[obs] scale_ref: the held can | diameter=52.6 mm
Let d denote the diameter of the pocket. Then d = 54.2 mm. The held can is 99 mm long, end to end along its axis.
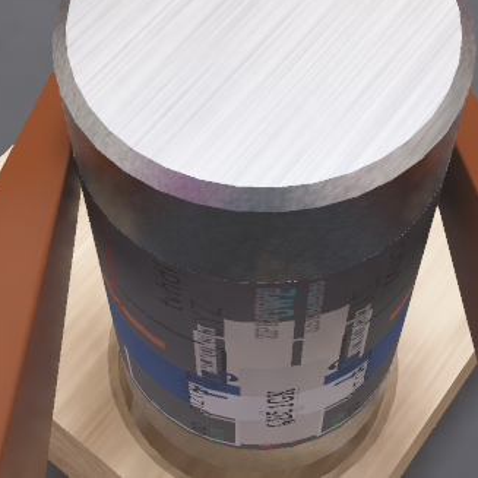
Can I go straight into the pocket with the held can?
Yes. It's lined up and straight, so slide it straight in.
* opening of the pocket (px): (252, 351)
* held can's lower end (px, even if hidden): (255, 339)
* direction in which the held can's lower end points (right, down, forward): [0.05, 0.59, 0.80]

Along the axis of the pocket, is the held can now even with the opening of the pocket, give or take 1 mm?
no
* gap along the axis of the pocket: 5.7 mm
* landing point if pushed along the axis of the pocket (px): (254, 350)
